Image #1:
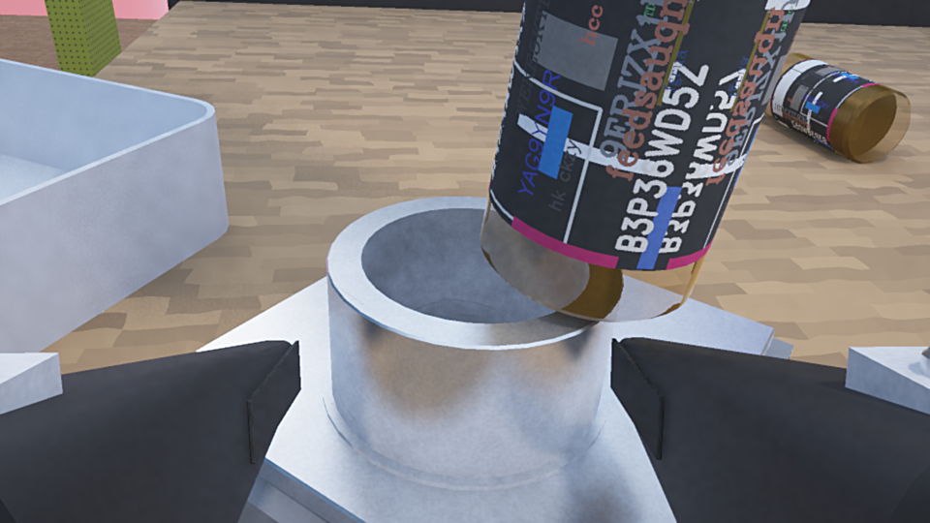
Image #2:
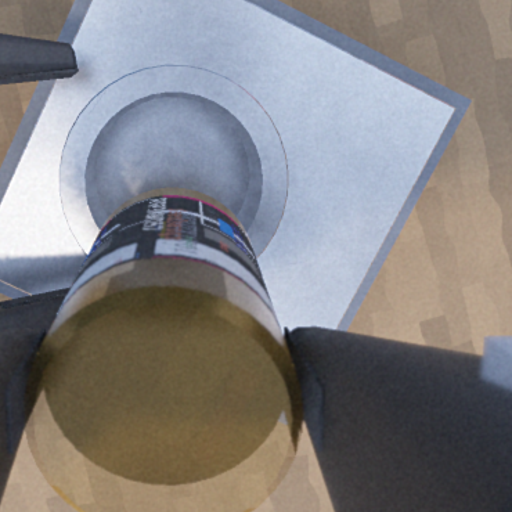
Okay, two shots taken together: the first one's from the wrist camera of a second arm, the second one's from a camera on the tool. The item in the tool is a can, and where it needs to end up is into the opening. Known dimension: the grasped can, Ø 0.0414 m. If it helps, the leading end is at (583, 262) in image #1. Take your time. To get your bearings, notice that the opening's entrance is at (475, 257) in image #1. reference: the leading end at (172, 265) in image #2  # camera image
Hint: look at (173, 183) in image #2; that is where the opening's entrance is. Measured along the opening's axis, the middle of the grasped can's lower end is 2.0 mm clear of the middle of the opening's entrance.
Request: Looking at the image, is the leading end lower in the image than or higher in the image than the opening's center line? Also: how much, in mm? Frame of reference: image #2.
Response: lower, 21.0 mm
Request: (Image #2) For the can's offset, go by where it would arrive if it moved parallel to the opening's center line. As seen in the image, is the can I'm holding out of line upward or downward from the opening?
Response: downward
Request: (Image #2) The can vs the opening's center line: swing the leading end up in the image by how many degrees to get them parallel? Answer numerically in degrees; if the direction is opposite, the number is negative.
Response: -6
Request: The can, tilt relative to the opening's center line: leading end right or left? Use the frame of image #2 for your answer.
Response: right
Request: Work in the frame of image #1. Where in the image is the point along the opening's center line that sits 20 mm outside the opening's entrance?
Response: (482, 164)
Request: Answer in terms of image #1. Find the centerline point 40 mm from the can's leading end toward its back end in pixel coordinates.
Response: (642, 59)
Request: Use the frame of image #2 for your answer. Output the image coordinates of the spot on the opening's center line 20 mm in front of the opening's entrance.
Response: (175, 189)
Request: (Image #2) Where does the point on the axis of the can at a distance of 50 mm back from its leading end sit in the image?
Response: (167, 341)
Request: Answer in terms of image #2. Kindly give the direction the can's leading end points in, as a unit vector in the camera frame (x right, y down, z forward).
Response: [0.02, -0.26, 0.97]
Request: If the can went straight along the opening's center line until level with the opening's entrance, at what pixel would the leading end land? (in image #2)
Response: (172, 264)
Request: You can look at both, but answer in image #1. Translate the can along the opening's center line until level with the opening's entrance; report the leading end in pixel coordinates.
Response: (581, 271)
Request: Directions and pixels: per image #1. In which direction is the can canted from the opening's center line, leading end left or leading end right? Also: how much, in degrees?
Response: left, 6°
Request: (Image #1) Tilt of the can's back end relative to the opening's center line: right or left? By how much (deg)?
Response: right, 6°
